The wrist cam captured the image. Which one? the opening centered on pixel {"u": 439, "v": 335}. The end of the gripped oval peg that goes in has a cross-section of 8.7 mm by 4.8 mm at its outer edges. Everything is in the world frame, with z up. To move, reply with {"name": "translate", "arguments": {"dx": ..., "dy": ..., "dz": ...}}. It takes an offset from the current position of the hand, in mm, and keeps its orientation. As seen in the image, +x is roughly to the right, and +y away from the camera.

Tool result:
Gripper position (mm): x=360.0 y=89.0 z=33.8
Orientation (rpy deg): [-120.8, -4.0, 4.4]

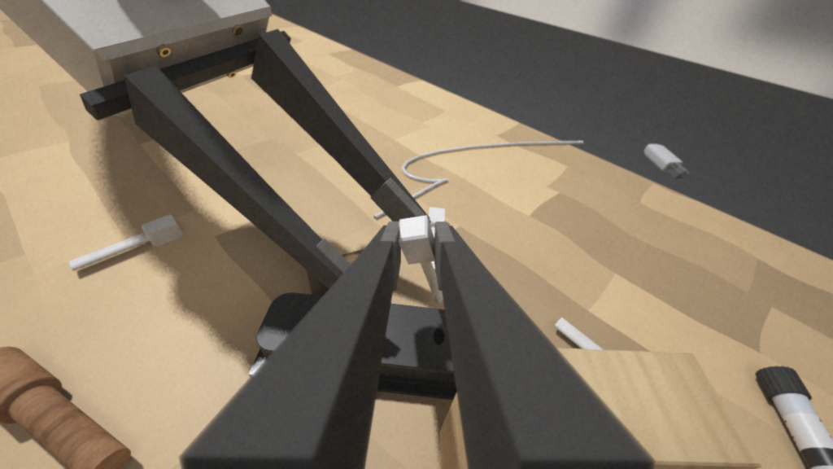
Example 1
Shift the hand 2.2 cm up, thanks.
{"name": "translate", "arguments": {"dx": 0.0, "dy": 0.0, "dz": 22.0}}
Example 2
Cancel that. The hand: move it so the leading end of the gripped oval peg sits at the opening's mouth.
{"name": "translate", "arguments": {"dx": 1.4, "dy": -20.4, "dz": -4.8}}
